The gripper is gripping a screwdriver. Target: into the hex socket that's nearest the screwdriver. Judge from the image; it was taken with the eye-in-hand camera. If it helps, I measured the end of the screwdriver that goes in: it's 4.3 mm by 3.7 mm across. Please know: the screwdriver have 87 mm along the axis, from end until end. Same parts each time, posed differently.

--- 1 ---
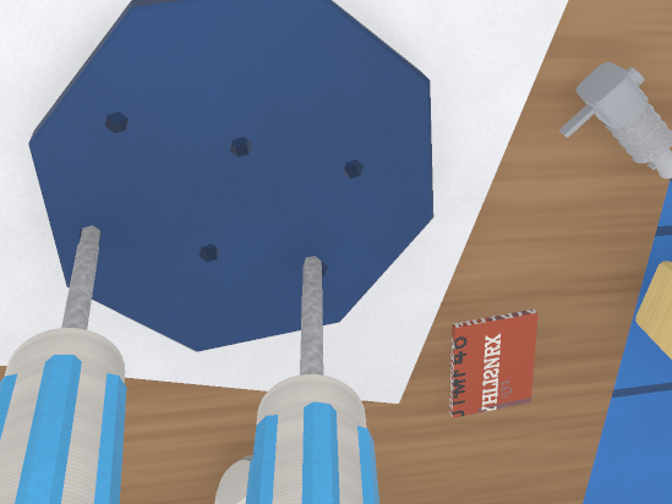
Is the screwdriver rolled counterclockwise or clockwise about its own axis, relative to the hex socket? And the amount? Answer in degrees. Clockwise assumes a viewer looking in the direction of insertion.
0°

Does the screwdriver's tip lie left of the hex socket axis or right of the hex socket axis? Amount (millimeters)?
Left, 0.7 mm

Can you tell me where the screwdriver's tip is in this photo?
(312, 262)

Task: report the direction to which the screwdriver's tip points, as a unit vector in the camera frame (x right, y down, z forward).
[0.01, -0.33, 0.94]

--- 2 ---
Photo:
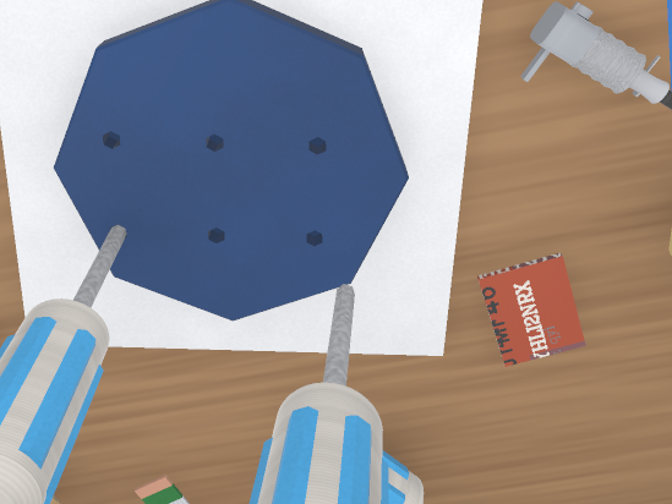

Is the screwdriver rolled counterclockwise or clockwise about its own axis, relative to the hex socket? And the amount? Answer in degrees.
Counterclockwise, 17°

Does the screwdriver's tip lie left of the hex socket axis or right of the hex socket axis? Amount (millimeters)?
Right, 7.2 mm

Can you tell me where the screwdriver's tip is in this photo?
(345, 291)

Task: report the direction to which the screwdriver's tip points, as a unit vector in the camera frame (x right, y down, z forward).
[0.11, -0.23, 0.97]

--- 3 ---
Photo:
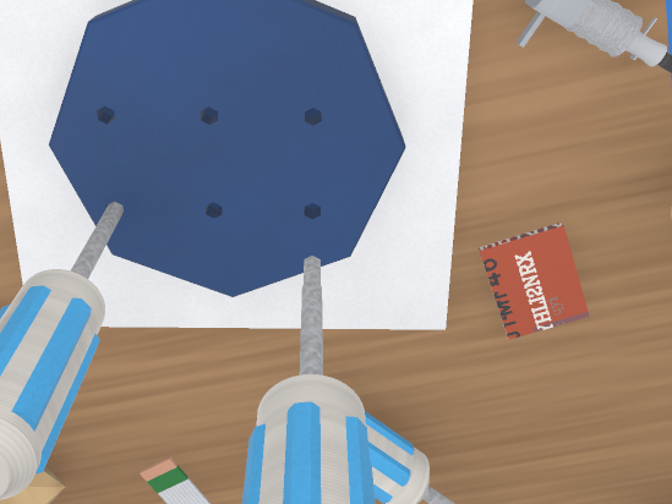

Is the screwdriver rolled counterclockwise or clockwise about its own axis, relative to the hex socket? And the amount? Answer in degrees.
0°

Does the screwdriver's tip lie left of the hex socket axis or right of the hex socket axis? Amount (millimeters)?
0.0 mm

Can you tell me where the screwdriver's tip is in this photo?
(312, 262)

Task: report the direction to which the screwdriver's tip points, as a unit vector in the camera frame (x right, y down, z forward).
[0.01, -0.33, 0.94]

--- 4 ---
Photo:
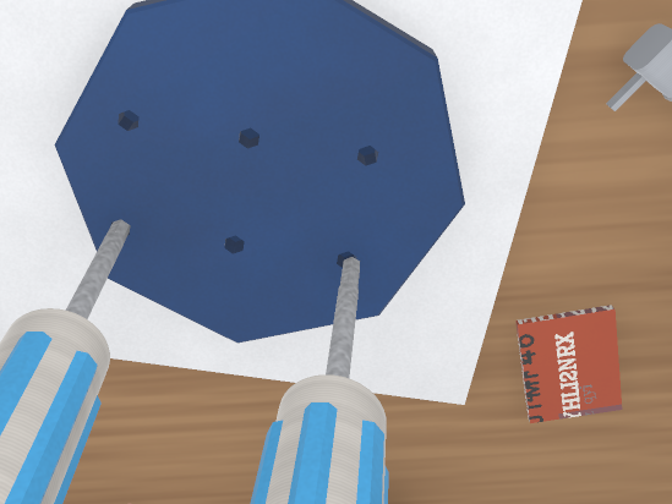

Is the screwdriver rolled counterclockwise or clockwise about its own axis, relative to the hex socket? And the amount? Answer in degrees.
Counterclockwise, 9°

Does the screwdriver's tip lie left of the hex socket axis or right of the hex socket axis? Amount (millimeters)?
Right, 1.1 mm

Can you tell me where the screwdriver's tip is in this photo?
(351, 264)

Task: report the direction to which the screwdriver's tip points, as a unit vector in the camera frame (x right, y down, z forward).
[0.13, -0.33, 0.93]

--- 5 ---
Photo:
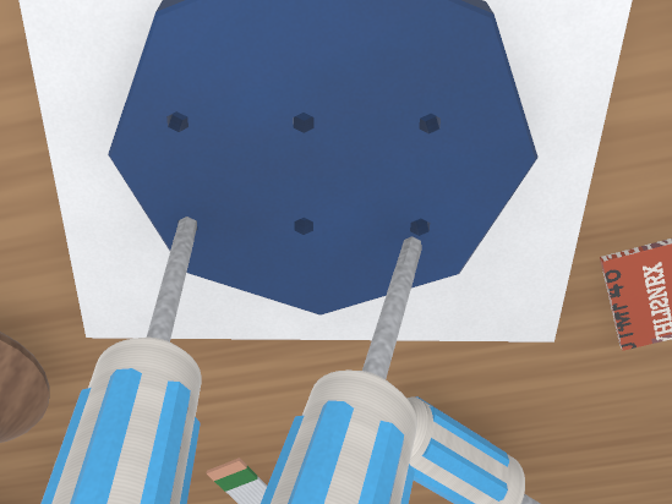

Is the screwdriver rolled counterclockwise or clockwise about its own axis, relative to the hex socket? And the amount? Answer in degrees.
Counterclockwise, 9°

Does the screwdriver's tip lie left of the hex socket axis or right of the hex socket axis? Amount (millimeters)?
Left, 2.2 mm

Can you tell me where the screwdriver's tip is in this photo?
(413, 243)

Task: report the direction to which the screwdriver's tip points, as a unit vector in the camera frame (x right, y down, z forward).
[0.31, -0.42, 0.86]

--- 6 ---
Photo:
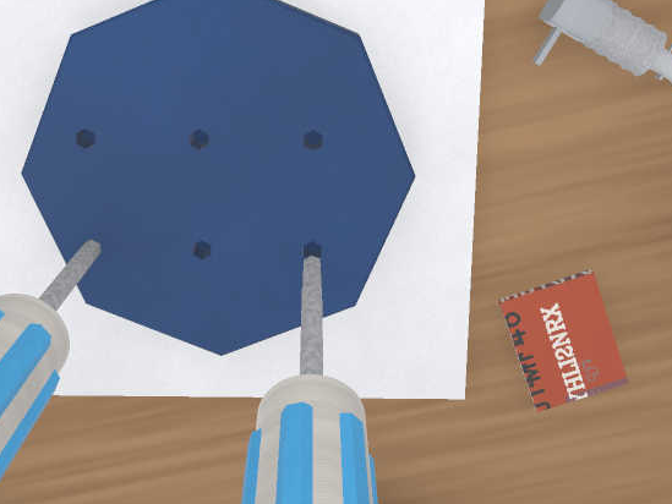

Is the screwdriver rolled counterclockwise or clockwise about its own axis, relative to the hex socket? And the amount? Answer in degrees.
Counterclockwise, 7°

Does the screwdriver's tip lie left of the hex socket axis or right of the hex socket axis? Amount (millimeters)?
0.0 mm

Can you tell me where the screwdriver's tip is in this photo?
(312, 262)

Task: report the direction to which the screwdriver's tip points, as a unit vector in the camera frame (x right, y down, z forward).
[0.01, -0.33, 0.94]

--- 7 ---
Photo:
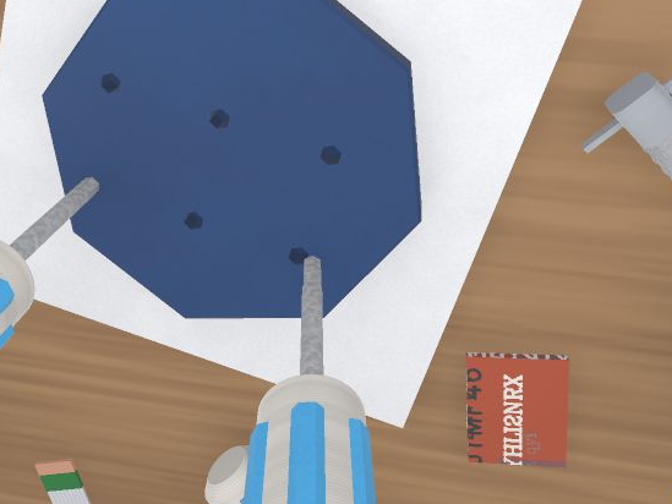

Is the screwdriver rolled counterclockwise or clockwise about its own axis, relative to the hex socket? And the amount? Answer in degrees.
Counterclockwise, 12°

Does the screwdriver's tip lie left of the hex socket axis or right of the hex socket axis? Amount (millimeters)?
Right, 3.5 mm

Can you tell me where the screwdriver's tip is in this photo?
(312, 262)

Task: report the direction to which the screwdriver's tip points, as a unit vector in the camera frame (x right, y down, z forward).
[0.01, -0.33, 0.94]

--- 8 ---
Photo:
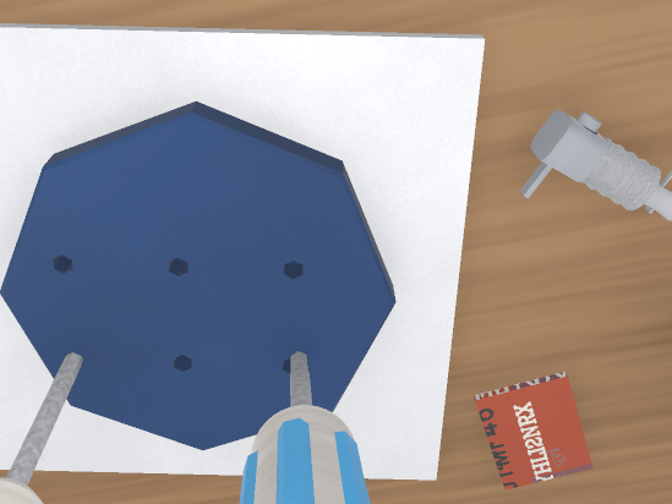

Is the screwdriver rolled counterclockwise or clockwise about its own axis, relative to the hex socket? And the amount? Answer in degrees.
Counterclockwise, 6°

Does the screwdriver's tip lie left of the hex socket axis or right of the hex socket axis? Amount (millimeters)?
Right, 1.6 mm

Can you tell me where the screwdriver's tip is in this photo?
(298, 359)

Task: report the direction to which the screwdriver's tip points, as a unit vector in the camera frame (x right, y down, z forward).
[-0.03, 0.02, 1.00]
